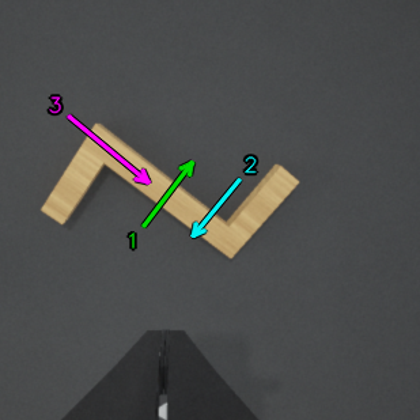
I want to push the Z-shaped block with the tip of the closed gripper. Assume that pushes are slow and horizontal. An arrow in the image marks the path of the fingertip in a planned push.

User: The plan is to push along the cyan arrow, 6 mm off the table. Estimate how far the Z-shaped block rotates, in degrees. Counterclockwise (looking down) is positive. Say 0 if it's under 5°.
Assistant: -21
